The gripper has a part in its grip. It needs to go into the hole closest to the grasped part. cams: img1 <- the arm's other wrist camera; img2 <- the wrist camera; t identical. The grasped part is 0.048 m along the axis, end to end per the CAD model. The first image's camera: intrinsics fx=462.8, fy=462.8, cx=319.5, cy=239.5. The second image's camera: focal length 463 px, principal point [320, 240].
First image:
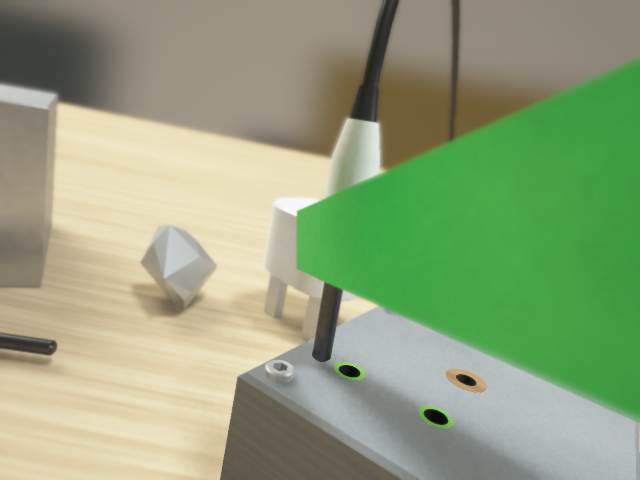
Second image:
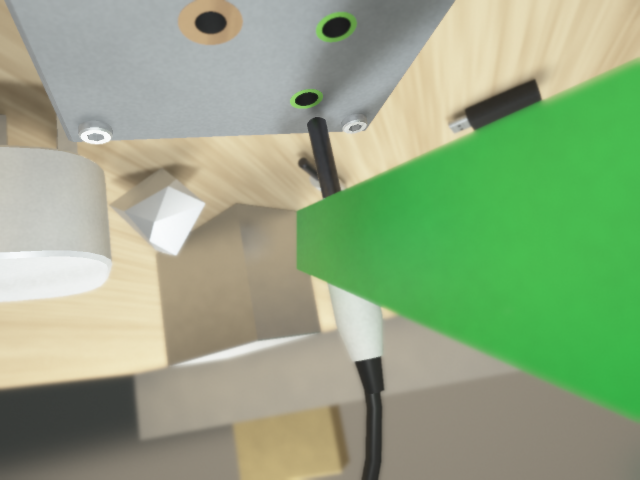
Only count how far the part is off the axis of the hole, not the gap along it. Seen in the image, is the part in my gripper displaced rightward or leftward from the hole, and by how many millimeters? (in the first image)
Leftward, 6.3 mm
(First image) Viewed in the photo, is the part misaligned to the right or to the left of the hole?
Left
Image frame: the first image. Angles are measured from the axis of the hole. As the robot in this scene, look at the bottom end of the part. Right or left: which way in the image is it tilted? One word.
right
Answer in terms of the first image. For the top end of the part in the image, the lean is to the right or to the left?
left
